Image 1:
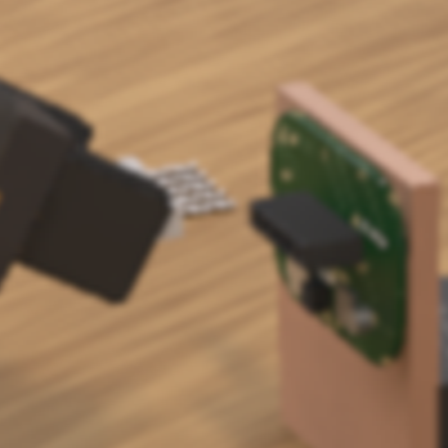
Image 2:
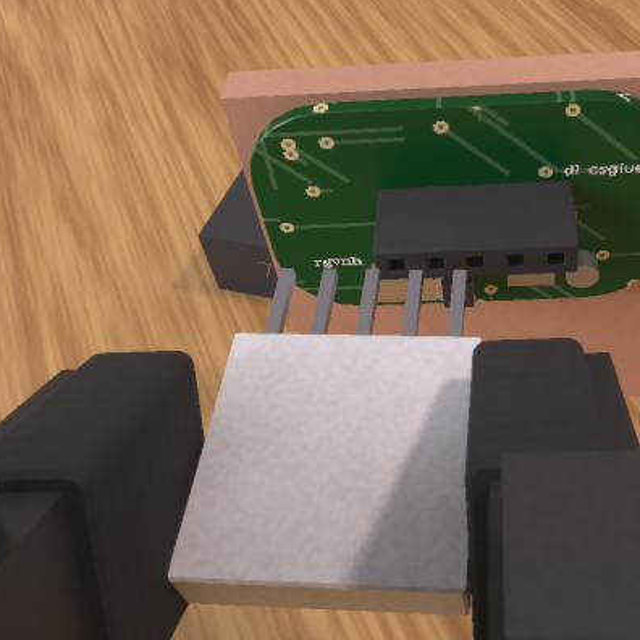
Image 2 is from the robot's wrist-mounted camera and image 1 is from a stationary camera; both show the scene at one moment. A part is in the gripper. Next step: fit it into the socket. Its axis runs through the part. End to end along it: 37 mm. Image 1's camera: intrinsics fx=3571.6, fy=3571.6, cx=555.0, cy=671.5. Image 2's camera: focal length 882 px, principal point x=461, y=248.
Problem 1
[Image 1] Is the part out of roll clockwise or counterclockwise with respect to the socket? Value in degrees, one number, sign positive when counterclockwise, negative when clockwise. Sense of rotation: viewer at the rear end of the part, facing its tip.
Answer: 0
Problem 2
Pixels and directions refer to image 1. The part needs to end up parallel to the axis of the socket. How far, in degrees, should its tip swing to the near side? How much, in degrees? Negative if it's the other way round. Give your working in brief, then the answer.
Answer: If it were straight, the part would be seen about 69° from end-on
It's seen about 73° from end-on
Its rear end leans 73 - 69 = 4° to the far side, so its tip points to the near side
Answer: -4
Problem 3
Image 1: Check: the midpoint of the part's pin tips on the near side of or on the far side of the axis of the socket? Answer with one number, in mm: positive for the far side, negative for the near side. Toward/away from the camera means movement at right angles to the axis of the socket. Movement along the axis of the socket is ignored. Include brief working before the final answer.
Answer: Image 1: tip at x=214, y=186, socket at x=276, y=236
Image 2: tip at x=373, y=273, socket at x=475, y=263
Let g be the gap along the axis, d the offset away from image 1's camera, and s the offset downward in image 1
s ≈ -10.6 mm
In image 1 it looks 9.7 mm out along the axis: 0.93 g + 0.37 d = 9.7
In image 2 it looks -11.9 mm across the axis (right is positive): -0.91 d + 0.42 s = -11.9
Solving: g = 7.2 mm, d = 8.2 mm
Answer: 8.2
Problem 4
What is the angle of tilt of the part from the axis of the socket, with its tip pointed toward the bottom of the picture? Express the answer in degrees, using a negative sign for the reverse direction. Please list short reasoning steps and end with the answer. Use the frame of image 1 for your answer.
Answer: Tip at x=214, y=186
10 mm back along its center line: x=163, y=195
If it were straight, that would be at x=164, y=194
The difference has a component of 1.2 px toward the bottom of the picture
At about 5.5 px/mm, that's 1.2 / 5.5 = 0.2 mm
Its rear end leans asin(0.2 / 10) = 1° that way, so its tip points toward the top of the picture
Answer: -1
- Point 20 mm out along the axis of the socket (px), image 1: x=175, y=252
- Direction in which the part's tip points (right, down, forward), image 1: [0.91, -0.21, 0.35]
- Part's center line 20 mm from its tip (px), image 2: x=348, y=425
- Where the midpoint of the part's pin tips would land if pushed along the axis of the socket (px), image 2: x=378, y=229
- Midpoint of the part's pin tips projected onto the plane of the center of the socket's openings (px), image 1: x=250, y=181
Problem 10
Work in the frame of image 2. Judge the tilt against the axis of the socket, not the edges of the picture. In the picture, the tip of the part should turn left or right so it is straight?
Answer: left
